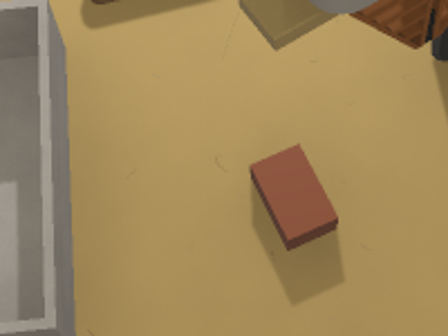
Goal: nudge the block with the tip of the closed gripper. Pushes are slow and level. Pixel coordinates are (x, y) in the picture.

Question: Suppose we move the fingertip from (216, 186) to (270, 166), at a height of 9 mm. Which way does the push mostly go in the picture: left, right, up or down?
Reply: right

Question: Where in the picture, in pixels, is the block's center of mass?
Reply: (293, 197)

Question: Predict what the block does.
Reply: It slides, and turns clockwise by about 35° (seen from above).
